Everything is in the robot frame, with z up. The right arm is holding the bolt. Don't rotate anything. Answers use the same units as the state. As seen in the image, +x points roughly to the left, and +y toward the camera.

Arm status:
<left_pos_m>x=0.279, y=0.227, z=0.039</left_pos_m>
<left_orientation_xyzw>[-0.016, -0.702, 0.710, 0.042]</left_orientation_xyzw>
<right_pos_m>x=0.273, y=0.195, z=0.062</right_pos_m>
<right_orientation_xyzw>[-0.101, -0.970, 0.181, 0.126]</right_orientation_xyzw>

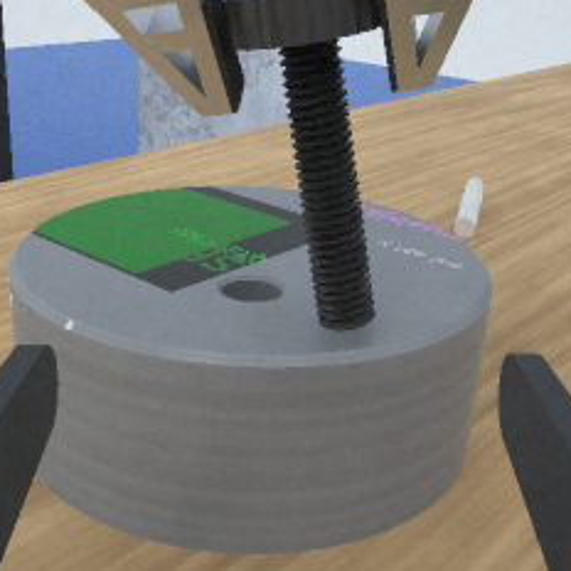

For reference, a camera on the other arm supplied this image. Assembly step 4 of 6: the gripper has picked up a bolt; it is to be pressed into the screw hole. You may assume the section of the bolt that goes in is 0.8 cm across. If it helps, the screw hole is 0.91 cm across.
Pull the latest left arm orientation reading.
[-0.016, -0.702, 0.710, 0.042]
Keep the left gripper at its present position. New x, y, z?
x=0.279, y=0.227, z=0.039
